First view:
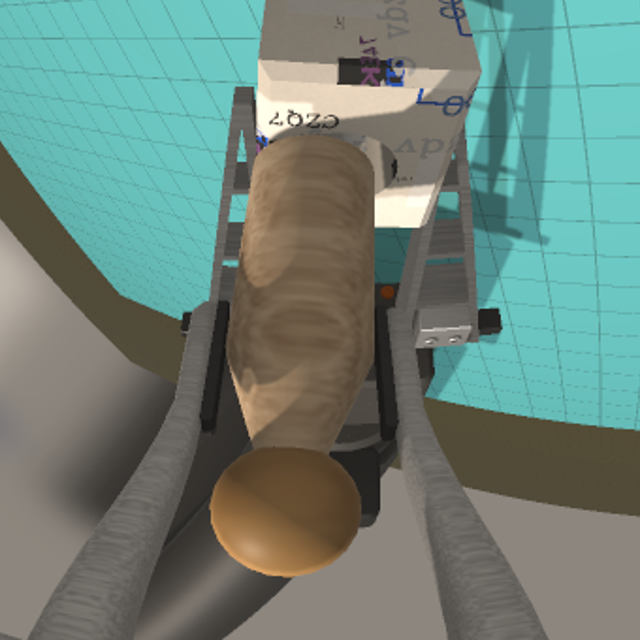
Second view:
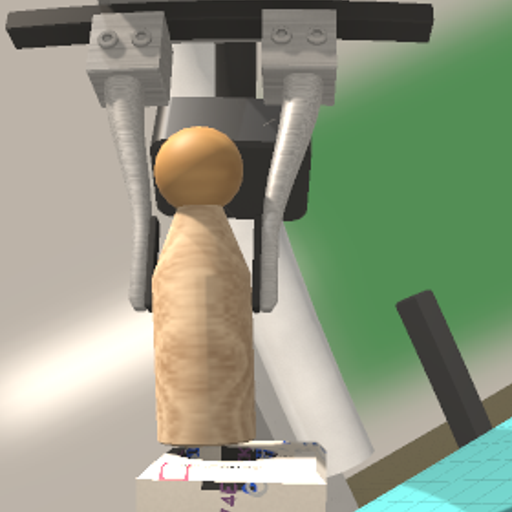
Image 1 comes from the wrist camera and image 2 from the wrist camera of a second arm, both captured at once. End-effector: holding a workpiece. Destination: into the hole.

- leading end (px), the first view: (313,171)
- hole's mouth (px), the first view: (338,170)

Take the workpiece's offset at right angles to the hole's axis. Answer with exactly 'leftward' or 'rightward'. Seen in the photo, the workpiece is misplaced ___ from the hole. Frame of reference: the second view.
leftward
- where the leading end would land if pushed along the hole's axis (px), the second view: (207,451)

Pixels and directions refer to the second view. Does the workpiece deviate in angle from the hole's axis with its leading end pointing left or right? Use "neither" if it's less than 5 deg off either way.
neither

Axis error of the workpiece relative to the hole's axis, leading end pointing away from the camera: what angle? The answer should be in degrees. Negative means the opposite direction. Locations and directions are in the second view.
-1
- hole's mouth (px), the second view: (227,453)
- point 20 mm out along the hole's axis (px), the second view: (227,359)
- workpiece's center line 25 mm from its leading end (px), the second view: (203,324)
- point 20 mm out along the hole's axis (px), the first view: (339,266)
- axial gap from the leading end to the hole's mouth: 2 mm

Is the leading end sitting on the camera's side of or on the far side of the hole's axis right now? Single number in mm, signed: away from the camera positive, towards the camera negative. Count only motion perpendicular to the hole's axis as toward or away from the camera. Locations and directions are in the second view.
3

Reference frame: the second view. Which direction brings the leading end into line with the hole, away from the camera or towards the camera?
towards
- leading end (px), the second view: (207,440)
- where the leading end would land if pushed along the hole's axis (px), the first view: (313,161)
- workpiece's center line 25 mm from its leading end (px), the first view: (303,297)
